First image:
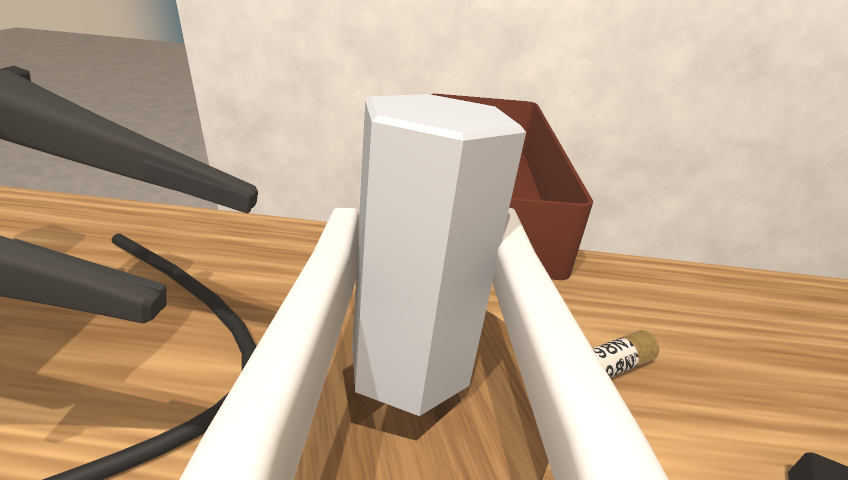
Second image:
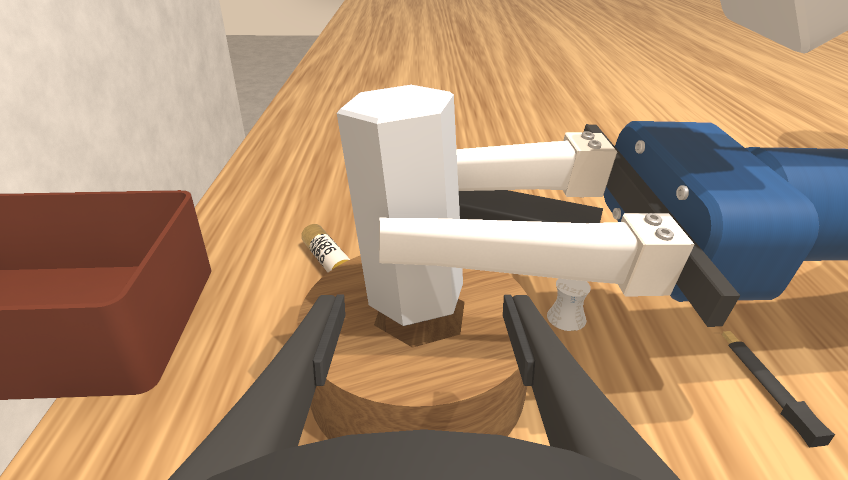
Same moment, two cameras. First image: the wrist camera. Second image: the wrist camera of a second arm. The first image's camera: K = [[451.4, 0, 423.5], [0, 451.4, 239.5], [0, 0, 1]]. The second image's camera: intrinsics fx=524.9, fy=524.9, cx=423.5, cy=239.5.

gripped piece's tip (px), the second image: [417, 296]
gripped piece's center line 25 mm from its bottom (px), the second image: [411, 244]

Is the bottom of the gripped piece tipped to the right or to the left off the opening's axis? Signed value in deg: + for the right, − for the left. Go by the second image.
+5

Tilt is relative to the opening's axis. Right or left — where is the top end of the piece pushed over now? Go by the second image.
It is pushed over to the left.

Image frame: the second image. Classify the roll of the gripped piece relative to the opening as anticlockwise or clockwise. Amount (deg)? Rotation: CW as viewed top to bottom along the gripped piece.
6 deg clockwise
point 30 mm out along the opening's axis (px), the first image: [404, 315]
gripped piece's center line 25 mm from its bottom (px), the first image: [416, 303]

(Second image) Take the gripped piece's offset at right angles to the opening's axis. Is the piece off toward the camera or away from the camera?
away from the camera
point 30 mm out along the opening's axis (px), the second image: [420, 252]
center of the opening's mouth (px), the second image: [420, 313]
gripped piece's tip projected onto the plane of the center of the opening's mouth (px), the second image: [417, 309]
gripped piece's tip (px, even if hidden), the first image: [408, 367]
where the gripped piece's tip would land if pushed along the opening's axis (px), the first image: [407, 382]

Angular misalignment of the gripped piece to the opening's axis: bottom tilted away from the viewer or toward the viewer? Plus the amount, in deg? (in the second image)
2 deg toward

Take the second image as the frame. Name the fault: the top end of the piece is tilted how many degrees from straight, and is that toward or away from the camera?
2 degrees away from the camera
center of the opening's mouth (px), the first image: [400, 385]

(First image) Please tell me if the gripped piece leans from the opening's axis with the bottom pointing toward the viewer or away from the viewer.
toward

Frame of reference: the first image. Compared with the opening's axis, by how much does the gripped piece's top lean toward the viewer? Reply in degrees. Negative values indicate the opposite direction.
-5

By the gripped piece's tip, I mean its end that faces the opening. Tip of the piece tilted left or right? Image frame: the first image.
Left

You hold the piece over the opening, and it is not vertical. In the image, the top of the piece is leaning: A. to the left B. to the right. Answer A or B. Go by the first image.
B
